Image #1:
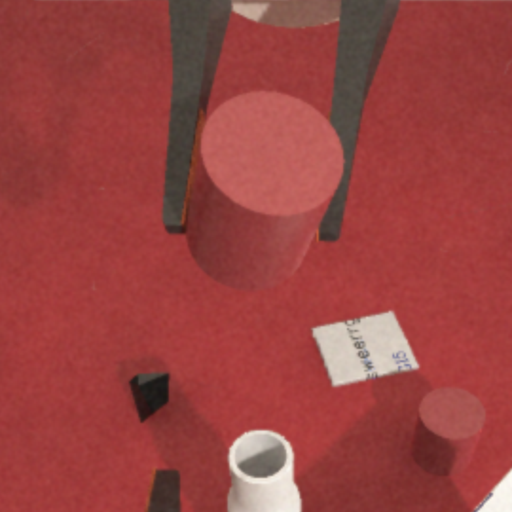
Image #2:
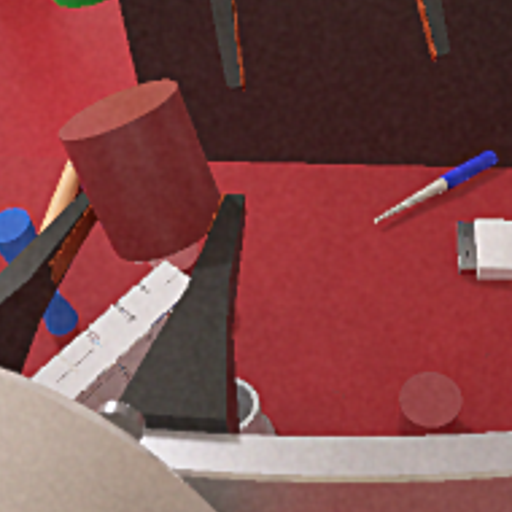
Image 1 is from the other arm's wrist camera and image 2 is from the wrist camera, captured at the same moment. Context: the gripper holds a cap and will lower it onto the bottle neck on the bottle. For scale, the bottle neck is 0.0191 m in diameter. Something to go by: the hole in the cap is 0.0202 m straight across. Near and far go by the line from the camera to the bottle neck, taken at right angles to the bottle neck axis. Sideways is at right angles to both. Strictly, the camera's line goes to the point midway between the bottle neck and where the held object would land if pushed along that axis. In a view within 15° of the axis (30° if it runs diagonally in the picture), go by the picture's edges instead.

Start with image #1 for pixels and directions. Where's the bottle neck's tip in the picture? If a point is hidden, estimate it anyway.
(260, 455)
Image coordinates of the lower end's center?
(246, 236)
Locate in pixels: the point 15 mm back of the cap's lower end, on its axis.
(259, 193)
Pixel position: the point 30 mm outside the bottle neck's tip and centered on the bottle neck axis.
(256, 393)
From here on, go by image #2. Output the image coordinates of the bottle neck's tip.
(227, 404)
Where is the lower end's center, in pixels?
(169, 226)
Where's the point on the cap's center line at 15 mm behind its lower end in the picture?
(140, 163)
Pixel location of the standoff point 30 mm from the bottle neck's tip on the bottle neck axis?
(210, 355)
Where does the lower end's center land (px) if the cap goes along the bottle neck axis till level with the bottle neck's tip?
(227, 404)
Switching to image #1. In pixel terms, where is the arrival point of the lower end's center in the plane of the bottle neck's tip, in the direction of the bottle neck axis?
(260, 455)
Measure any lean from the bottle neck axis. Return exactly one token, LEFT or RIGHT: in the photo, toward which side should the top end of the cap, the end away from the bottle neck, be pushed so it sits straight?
LEFT
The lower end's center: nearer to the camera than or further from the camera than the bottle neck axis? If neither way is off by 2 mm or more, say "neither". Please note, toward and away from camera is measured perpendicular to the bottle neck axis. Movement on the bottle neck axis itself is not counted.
neither
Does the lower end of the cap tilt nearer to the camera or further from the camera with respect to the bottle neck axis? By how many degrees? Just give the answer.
19° further
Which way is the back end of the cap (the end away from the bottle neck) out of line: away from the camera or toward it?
Toward it
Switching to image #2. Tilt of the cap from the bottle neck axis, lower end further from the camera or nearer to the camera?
nearer
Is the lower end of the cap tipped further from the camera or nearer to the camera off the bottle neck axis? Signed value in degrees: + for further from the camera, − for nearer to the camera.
-21
